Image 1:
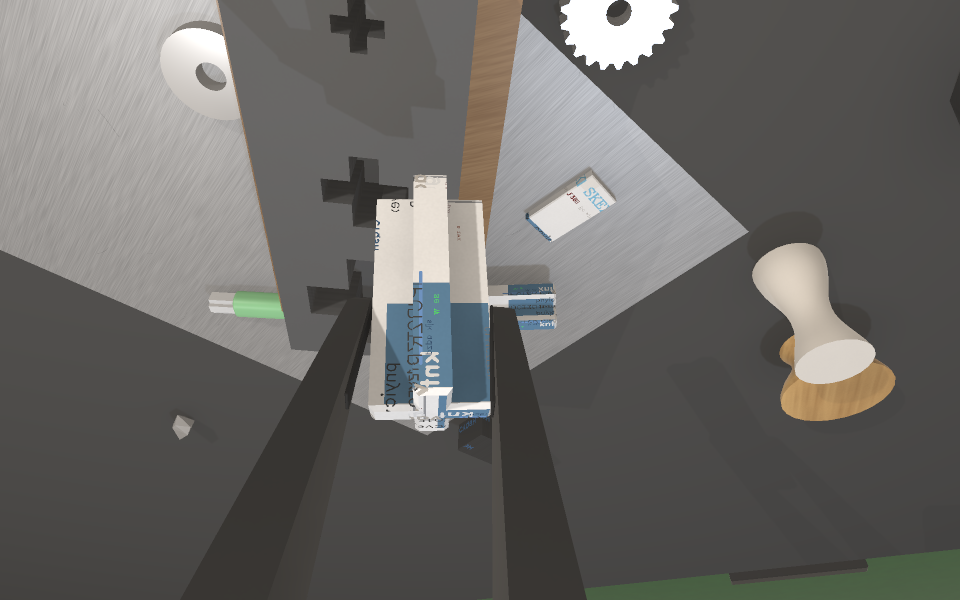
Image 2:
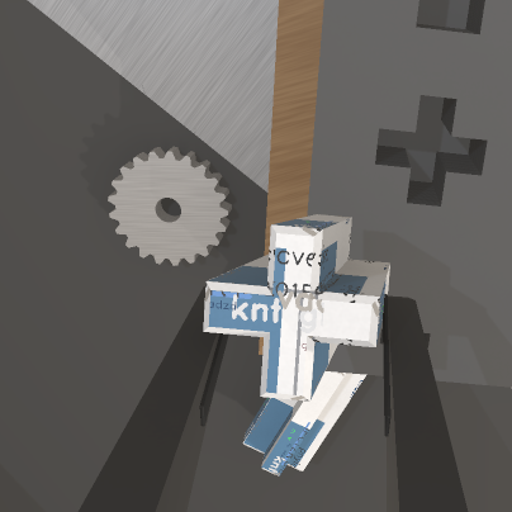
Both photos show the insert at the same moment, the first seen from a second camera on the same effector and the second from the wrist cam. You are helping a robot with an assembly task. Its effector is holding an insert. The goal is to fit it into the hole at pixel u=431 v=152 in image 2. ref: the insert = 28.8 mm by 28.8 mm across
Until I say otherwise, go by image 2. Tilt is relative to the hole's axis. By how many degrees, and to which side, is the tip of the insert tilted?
4° to the right
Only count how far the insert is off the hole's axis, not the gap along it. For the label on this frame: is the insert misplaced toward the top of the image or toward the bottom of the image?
Bottom
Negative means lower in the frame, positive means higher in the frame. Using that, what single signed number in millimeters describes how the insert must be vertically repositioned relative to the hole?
+22.6 mm
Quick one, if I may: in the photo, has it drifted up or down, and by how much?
Down, 22.6 mm
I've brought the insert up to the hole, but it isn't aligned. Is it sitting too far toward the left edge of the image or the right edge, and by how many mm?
The left edge, 27.2 mm
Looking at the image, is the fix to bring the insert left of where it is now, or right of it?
The fix is to bring it right.
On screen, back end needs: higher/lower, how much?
Lower, 15°
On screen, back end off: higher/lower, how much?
Higher, 15°
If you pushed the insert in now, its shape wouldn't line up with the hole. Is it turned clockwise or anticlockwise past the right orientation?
It's turned anticlockwise past it.
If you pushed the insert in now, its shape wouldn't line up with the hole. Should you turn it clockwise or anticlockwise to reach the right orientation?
Turn it clockwise.
